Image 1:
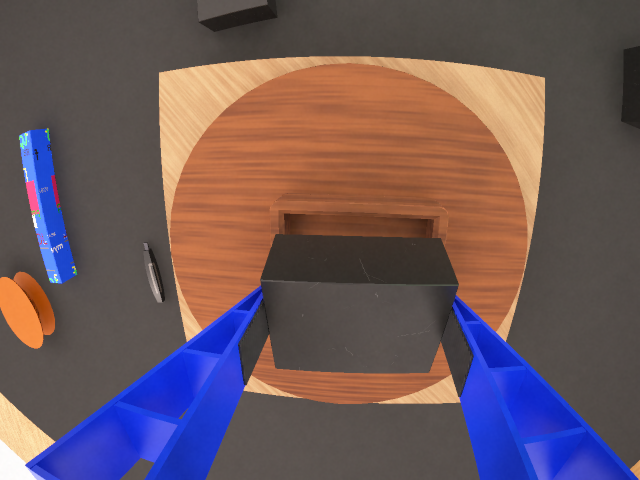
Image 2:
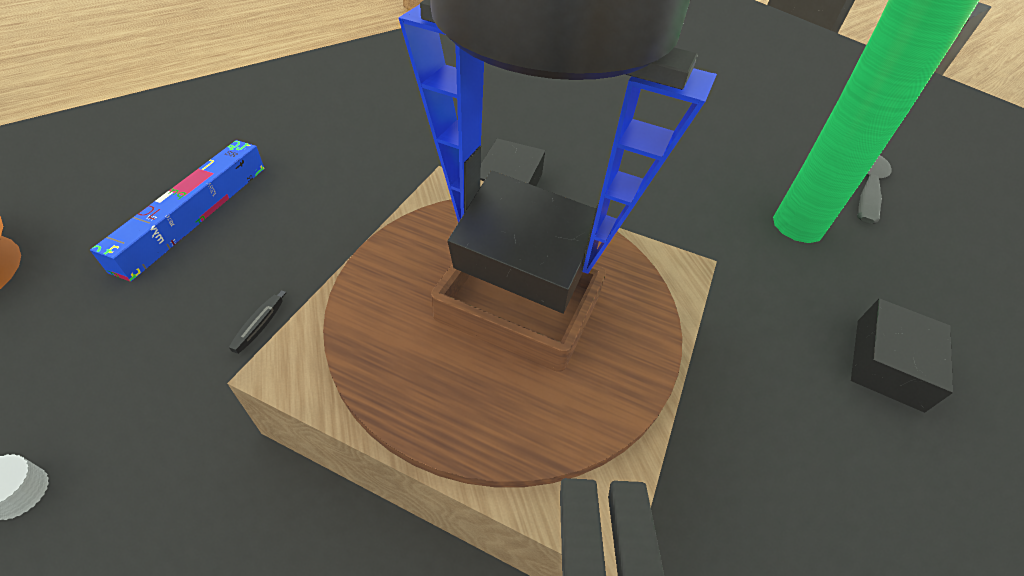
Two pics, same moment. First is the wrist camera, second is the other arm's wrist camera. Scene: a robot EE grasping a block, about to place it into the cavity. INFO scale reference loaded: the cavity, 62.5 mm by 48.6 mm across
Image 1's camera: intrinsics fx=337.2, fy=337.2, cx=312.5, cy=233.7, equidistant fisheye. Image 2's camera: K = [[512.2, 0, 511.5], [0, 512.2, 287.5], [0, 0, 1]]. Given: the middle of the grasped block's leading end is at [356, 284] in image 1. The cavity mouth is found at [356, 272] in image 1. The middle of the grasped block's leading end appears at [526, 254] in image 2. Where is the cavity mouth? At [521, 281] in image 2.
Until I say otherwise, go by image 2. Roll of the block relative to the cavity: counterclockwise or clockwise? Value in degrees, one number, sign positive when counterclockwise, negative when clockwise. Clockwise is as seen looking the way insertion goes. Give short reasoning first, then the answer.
Across its leading end, its midline runs from [474, 234] to [580, 276]
Matched to the cavity, that would run from [474, 234] to [580, 276]
So it's rolled about 0°
So: 0
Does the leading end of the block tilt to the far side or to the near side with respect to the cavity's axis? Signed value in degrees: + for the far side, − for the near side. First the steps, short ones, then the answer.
If it were straight, the block would be seen about 45° from end-on
It's seen about 31° from end-on
Its back end leans 45 - 31 = 14° to the near side, so its leading end points to the far side
So: 14
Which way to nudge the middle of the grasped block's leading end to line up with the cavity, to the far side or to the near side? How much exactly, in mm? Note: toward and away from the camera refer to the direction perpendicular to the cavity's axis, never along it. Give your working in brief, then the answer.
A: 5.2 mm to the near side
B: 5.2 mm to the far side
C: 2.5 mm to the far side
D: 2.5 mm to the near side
Image 2: leading end at [526, 254], cavity at [521, 281]
Image 1: leading end at [356, 284], cavity at [356, 272]
Let g be the gap along the axis, d the offset away from image 2's camera, and s the offset to the right in image 2
s ≈ 0.7 mm
In image 2 it looks 13.3 mm out along the axis: 0.67 g + 0.74 d = 13.3
In image 1 it looks 4.5 mm out along the axis: 0.4 g - 0.87 d - 0.27 s = 4.5
Solving: g = 17.1 mm, d = 2.5 mm
So: D
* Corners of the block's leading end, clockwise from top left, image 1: [275, 233], [440, 237], [420, 324], [285, 320]
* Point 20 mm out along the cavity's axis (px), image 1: [356, 294]
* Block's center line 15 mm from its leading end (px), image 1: [356, 312]
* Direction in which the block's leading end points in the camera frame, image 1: [0.09, -0.53, 0.84]
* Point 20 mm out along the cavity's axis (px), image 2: [524, 253]
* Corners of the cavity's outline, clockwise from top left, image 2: [487, 232], [594, 272], [561, 339], [444, 291]
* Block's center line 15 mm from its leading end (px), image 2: [526, 238]
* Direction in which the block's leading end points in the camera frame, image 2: [0.01, 0.45, 0.89]
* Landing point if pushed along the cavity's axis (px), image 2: [523, 278]
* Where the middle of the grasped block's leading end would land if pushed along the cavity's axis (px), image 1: [356, 267]
